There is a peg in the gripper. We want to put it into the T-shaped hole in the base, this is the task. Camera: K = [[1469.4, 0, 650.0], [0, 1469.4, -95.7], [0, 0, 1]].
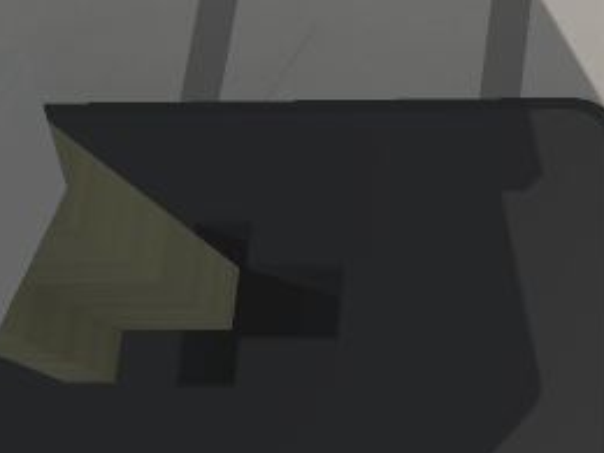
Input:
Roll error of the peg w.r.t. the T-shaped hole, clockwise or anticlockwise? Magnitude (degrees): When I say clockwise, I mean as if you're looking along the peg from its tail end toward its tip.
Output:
anticlockwise, 1 degree

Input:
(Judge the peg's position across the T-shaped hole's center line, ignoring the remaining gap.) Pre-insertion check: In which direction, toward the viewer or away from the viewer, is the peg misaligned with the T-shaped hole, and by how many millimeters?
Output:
Away from the viewer, 3.9 mm

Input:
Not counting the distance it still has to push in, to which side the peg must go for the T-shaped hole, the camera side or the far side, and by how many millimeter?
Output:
To the camera side, 3.9 mm.

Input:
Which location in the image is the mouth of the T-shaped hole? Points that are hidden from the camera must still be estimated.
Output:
(261, 301)

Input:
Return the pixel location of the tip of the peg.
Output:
(159, 300)

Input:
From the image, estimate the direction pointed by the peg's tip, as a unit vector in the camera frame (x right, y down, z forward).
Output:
[0.05, 0.45, 0.89]

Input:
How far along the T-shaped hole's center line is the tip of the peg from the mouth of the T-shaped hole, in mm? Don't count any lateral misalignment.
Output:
12.4 mm

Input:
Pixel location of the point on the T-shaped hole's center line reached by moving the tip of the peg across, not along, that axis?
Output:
(210, 288)

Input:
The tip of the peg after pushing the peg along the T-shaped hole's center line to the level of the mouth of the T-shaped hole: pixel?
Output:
(214, 313)
